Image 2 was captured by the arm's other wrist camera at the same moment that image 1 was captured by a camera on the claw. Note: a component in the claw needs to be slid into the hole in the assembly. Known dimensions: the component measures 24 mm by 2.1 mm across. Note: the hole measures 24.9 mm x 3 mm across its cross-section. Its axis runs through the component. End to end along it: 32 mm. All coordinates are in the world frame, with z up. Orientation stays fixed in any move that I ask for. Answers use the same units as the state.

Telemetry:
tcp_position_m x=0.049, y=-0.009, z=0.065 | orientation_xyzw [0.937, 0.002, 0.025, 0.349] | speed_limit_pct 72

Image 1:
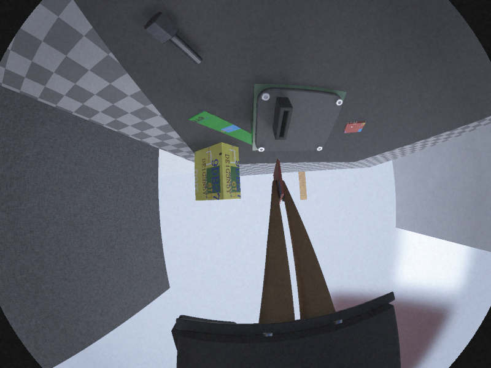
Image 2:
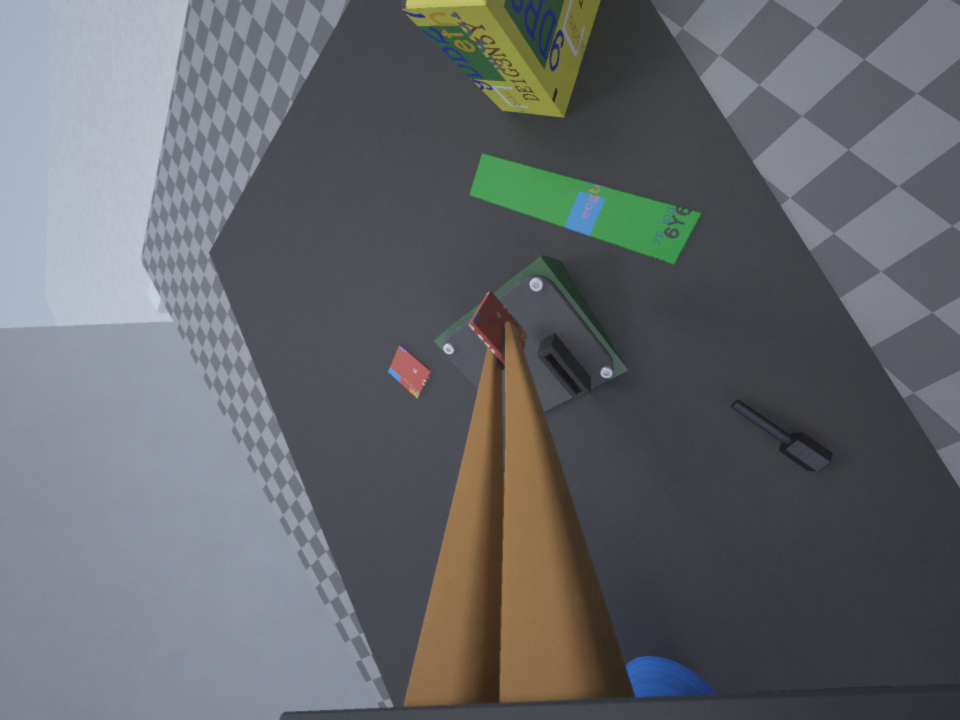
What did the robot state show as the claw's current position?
x=0.049, y=-0.009, z=0.065
